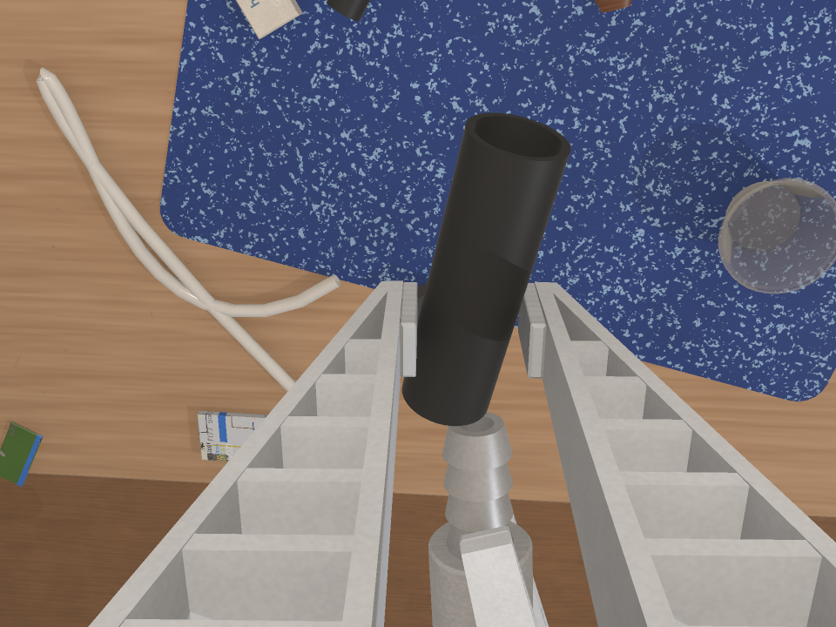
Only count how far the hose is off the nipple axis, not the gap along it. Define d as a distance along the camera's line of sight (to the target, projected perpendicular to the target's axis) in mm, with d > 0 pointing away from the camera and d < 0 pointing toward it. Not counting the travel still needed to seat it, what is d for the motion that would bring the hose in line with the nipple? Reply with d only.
4.4

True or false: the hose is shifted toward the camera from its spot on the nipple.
True

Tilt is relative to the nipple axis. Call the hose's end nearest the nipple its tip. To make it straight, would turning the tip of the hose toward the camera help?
Yes

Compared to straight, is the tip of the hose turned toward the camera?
No

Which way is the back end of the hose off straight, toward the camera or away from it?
Toward the camera, by 14°.

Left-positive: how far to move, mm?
-5.6 mm

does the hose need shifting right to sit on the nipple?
yes

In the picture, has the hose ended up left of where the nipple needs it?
Yes

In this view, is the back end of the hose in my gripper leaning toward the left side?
No

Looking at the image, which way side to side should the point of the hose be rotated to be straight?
Right

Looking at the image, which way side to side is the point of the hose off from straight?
Left
